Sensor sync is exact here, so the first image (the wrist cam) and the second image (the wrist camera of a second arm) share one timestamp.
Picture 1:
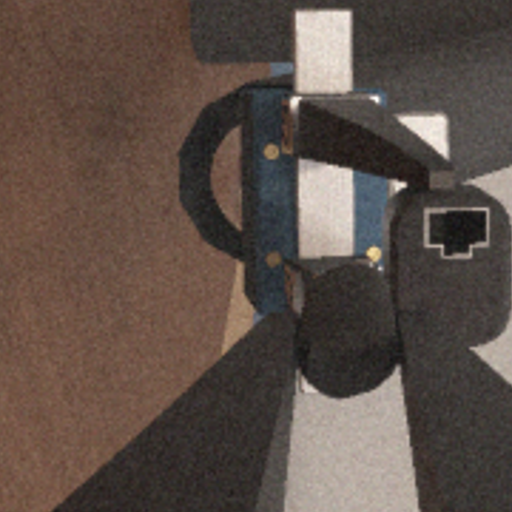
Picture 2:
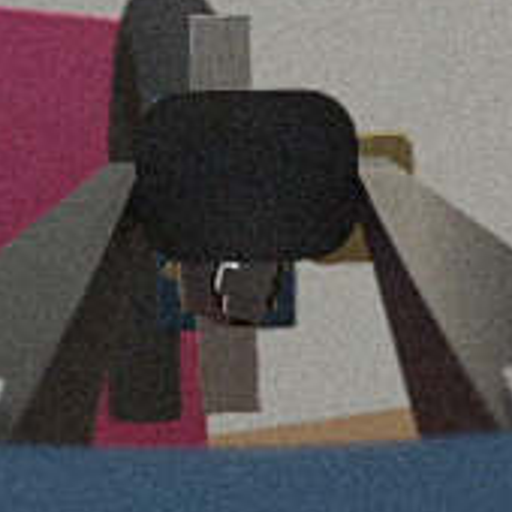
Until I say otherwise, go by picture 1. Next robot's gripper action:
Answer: Swing the gripped connector's back end 3° up in the image, pivoting on its tip. Twist it 17° clockwise, as seen from its back end. Move the gripped connector 23 mm right and 9 mm up in the image. Then push it straight in.
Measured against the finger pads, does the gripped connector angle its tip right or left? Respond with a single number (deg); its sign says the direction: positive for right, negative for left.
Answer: 0
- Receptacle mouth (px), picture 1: x=457, y=227
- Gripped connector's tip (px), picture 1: x=347, y=281
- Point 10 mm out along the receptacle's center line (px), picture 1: x=463, y=234
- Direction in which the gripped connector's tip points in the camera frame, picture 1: [-0.03, -0.07, 1.00]
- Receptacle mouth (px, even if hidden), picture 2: x=302, y=158
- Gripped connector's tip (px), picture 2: x=251, y=287
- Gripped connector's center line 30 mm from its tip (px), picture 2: x=244, y=266
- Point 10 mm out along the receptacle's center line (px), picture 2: x=299, y=155
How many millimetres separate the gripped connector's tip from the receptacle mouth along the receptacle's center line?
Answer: Unclear from this far: roughly 5 to 29 mm. A closer look would help.
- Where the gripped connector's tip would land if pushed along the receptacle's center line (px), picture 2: x=252, y=297
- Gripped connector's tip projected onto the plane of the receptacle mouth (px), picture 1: x=345, y=273
